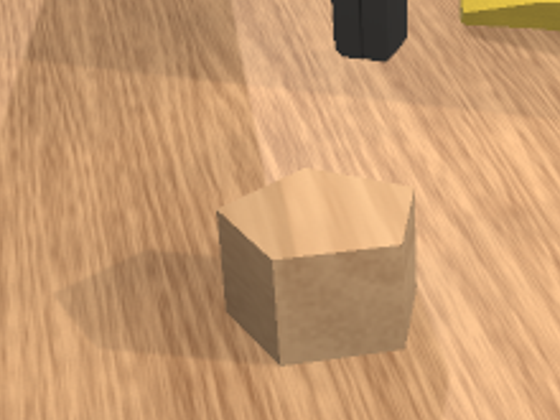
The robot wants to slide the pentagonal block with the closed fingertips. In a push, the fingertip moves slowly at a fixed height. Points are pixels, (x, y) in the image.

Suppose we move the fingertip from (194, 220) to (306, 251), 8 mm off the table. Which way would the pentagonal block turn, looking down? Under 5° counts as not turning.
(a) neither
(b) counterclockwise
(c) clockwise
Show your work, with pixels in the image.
In the image, it goes mostly right.
The center of mass is at (325, 264). Projected to the push's height, it's at (326, 281).
The push's line passes above the center of mass.
Pushing right, above the center of mass, turns it clockwise.
Answer: c
